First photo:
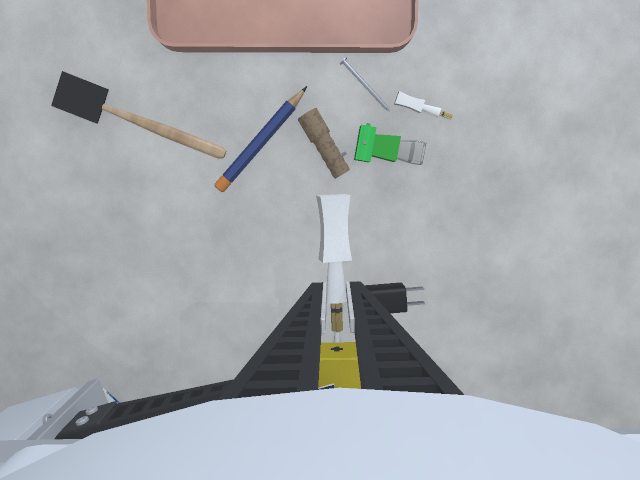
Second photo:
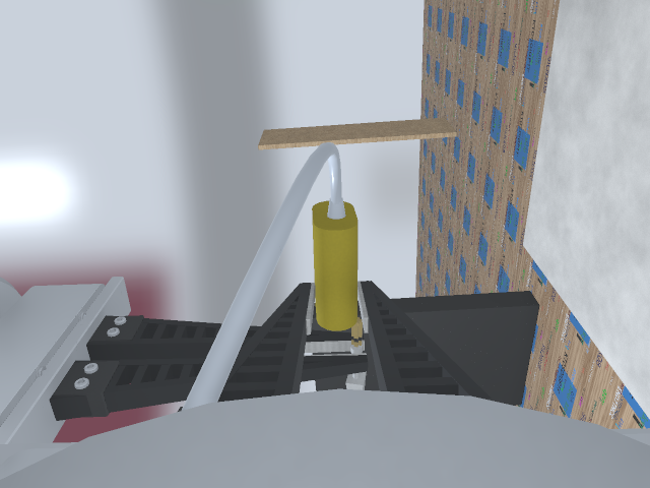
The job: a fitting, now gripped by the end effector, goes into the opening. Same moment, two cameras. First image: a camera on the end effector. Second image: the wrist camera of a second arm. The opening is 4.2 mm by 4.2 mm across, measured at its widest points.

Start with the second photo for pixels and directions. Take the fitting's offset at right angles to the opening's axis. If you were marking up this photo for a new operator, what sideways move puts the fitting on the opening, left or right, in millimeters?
Left, 7.2 mm
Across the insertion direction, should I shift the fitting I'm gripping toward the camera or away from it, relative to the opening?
I should shift it toward the camera.
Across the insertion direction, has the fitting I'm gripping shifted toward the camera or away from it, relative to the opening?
It has shifted away from the camera.
